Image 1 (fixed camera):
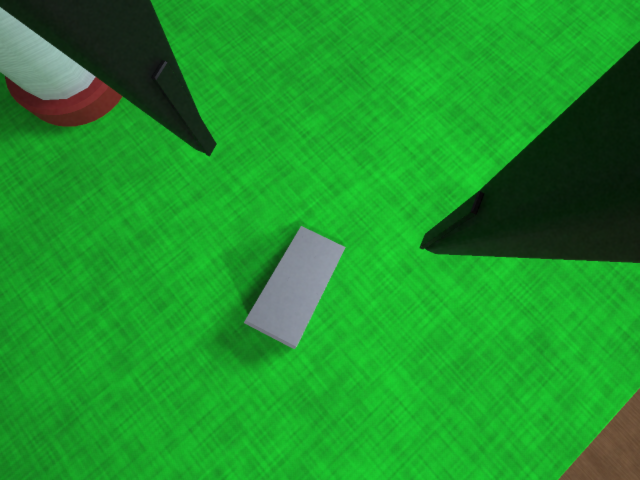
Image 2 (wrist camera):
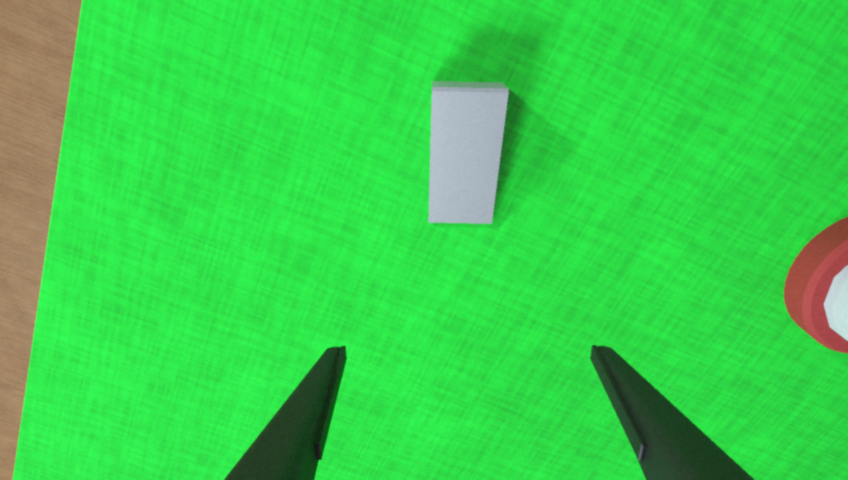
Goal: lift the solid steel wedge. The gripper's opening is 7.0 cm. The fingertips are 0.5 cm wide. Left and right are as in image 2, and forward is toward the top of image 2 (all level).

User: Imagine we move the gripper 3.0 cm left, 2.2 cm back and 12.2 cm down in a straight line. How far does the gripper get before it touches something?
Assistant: All the way
